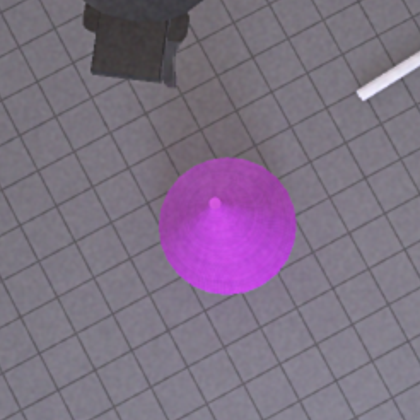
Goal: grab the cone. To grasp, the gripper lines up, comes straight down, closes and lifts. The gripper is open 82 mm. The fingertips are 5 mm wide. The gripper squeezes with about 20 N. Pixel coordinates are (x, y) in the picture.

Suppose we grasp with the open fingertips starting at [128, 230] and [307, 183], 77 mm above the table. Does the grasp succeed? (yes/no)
yes
